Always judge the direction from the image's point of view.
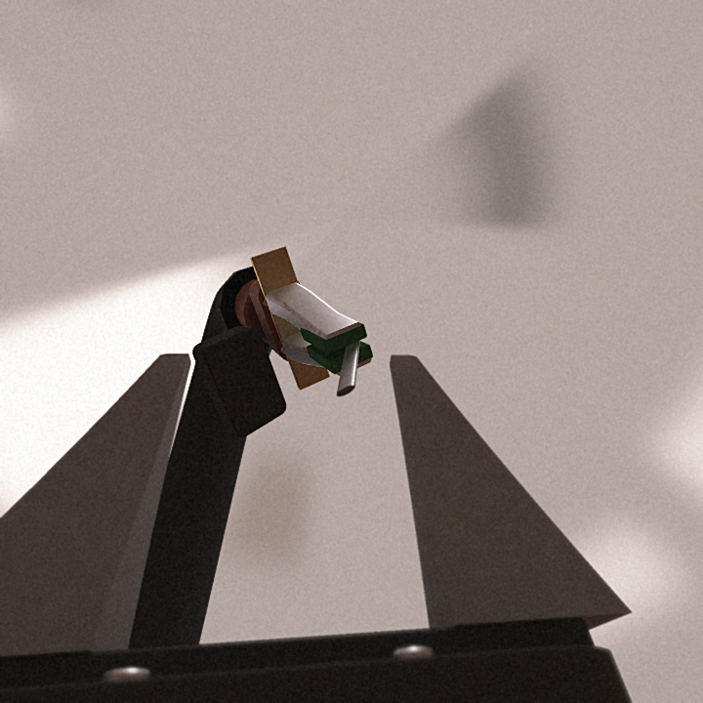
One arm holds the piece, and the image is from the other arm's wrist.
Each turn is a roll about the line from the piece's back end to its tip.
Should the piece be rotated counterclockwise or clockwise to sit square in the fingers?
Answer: Clockwise
